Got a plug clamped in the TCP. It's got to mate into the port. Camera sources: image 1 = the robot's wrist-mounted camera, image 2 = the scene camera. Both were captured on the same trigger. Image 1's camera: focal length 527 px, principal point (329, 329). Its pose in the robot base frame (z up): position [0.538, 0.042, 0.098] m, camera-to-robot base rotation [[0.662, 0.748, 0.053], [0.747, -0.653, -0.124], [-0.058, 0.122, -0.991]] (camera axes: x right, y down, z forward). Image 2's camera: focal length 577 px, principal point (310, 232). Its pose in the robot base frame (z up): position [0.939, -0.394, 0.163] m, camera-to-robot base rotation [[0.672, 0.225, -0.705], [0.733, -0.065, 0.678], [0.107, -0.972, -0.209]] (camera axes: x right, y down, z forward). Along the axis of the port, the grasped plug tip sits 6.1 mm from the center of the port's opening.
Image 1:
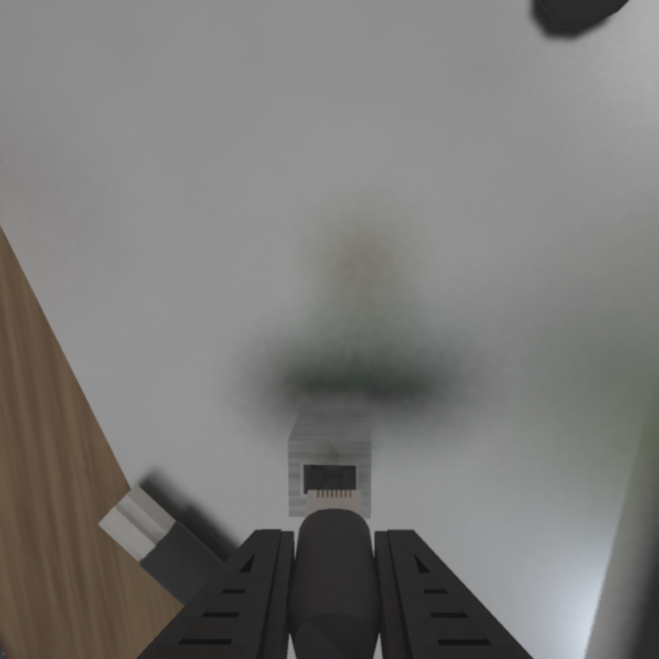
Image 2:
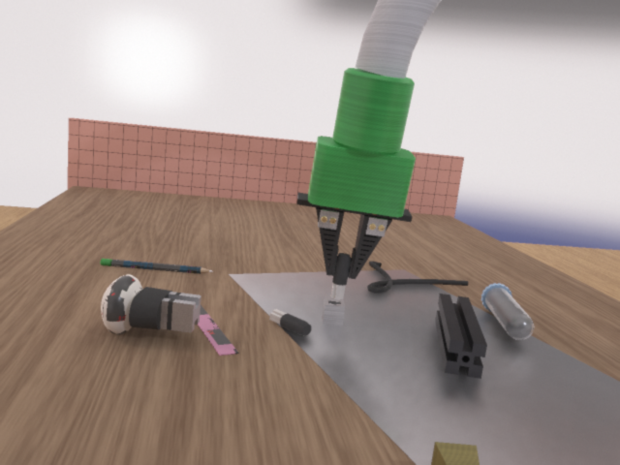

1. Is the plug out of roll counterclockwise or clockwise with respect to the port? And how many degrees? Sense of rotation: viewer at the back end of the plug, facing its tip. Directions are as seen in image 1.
0°

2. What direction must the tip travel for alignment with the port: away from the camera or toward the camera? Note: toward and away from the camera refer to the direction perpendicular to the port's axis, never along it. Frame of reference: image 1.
toward

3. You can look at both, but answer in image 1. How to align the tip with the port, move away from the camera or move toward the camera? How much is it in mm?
toward, 2.7 mm

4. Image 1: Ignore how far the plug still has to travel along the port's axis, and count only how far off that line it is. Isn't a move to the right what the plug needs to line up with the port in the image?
No

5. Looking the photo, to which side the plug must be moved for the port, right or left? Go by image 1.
Left
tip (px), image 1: (334, 503)
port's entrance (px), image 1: (329, 479)
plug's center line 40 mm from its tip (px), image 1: (334, 625)
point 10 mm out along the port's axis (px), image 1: (326, 498)
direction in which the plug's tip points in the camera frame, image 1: [0.01, -0.12, 0.99]
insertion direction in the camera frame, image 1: [0.06, -0.12, 0.99]
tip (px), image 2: (336, 297)
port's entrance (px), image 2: (334, 302)
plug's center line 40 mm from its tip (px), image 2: (343, 258)
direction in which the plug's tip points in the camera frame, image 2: [-0.16, 0.97, 0.21]
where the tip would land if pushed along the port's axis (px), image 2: (336, 303)
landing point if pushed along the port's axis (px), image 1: (335, 491)

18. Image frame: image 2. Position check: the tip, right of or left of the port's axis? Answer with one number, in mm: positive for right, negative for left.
1.7

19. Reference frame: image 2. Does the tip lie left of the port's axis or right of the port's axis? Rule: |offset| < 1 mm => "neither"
right
